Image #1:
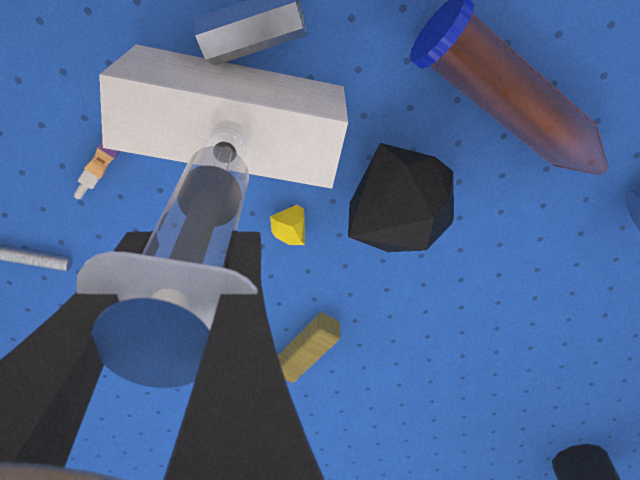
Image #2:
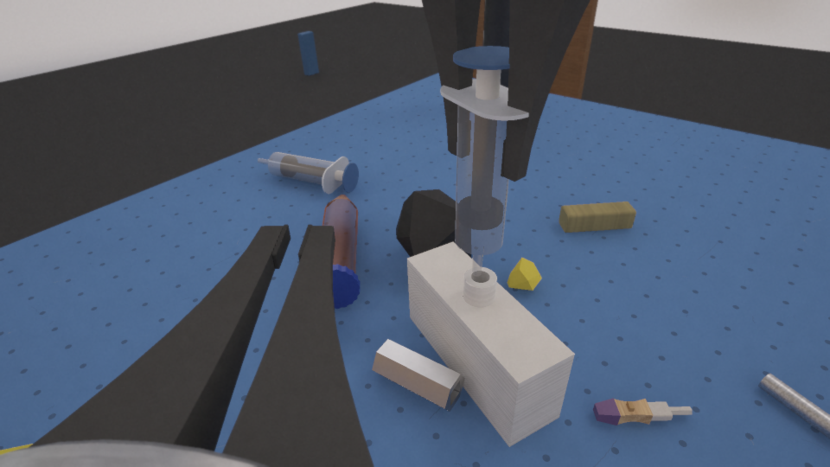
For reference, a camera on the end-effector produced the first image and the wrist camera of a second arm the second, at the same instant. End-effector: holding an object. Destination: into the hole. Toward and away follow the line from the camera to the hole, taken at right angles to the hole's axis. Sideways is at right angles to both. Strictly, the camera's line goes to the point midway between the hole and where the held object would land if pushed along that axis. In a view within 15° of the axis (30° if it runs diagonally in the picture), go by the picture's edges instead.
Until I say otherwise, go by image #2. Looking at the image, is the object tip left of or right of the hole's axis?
Left

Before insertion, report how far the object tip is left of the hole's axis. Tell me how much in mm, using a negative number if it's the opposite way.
1.8

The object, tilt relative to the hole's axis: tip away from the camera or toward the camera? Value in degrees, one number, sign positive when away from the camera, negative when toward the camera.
0
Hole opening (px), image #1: (224, 152)
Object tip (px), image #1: (226, 151)
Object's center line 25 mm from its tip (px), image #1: (215, 181)
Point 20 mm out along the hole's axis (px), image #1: (216, 175)
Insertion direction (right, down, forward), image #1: [0.00, -0.57, 0.82]
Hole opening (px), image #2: (480, 276)
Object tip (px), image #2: (476, 273)
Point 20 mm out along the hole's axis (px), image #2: (482, 243)
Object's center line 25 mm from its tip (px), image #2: (479, 231)
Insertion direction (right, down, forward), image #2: [0.03, 0.82, 0.57]
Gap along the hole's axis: 2.1 mm
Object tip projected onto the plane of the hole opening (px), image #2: (476, 276)
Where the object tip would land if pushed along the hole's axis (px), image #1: (227, 149)

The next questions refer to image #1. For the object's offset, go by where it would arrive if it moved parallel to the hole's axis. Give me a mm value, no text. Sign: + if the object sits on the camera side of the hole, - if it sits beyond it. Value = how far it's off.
1.7

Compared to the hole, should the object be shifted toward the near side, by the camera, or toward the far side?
Toward the far side, 1.7 mm.
